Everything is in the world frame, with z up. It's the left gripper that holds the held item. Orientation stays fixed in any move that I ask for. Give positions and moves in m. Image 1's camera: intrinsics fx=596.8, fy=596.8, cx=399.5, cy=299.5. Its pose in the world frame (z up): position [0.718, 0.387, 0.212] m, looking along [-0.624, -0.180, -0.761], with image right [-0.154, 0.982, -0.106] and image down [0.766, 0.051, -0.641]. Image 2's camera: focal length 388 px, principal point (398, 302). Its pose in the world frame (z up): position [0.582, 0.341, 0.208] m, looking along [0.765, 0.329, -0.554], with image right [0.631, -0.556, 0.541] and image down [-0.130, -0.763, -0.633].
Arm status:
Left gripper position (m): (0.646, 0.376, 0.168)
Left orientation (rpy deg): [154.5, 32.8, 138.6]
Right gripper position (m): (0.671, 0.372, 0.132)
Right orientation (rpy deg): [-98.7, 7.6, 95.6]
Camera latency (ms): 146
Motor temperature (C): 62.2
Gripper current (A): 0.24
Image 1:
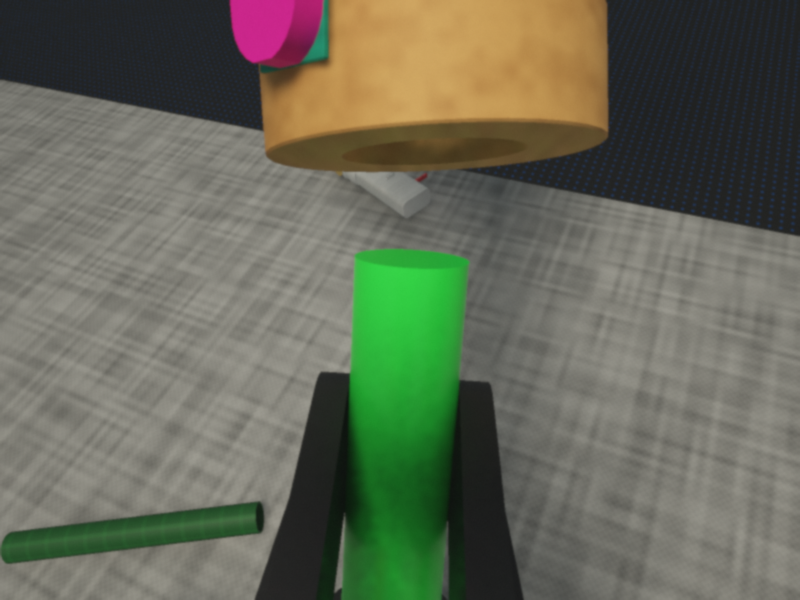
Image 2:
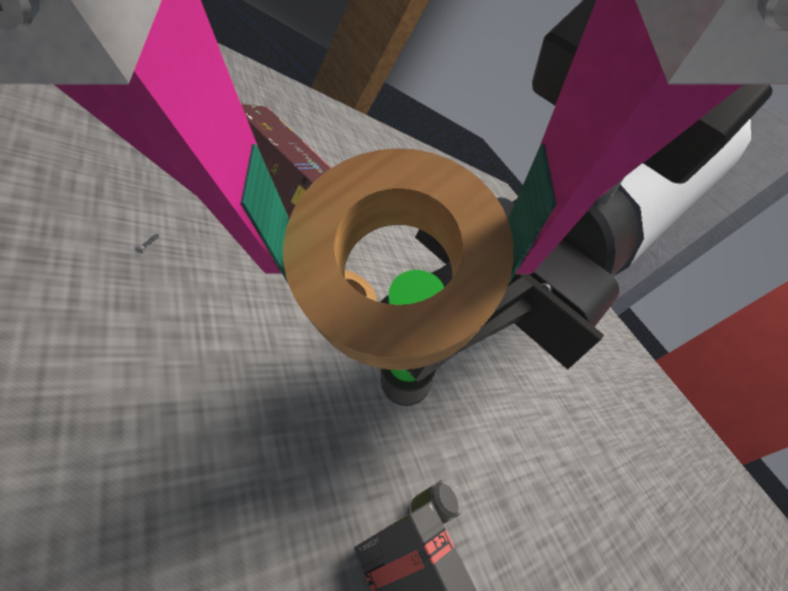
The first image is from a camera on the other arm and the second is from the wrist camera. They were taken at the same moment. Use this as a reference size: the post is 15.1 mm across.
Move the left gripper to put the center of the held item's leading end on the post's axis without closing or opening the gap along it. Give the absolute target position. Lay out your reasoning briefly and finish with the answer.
Now at (0.646, 0.376, 0.168)
Move by (0.004, -0.001, 0.003)
x: 0.646 + 0.004 = 0.650
y: 0.376 - 0.001 = 0.375
z: 0.168 + 0.003 = 0.171
So: (0.650, 0.375, 0.171)
